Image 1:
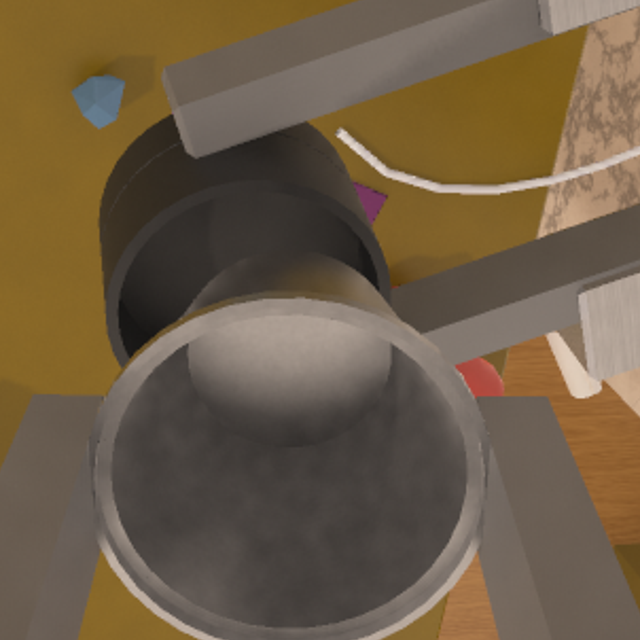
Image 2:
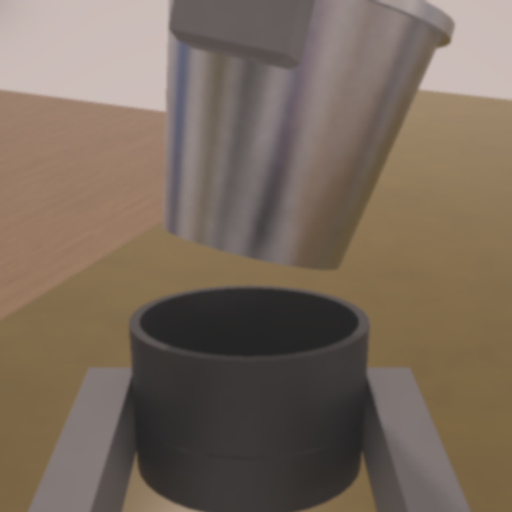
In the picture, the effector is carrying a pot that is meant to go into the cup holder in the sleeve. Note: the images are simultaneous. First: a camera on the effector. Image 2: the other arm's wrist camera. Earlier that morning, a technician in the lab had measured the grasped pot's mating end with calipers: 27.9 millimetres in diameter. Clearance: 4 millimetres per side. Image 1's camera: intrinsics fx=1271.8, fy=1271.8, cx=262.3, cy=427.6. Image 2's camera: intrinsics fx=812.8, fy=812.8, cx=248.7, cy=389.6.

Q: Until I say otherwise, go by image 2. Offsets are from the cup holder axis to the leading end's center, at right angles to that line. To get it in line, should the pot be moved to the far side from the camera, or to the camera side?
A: To the far side from the camera, 3.6 mm.
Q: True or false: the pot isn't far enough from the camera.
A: True
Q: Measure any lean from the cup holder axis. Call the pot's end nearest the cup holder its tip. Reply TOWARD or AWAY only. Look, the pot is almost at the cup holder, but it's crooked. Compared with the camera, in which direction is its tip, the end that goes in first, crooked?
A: TOWARD
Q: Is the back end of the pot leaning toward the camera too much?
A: No
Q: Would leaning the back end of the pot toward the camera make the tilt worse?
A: No
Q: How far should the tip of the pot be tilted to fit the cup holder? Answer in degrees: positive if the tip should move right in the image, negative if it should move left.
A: +13°
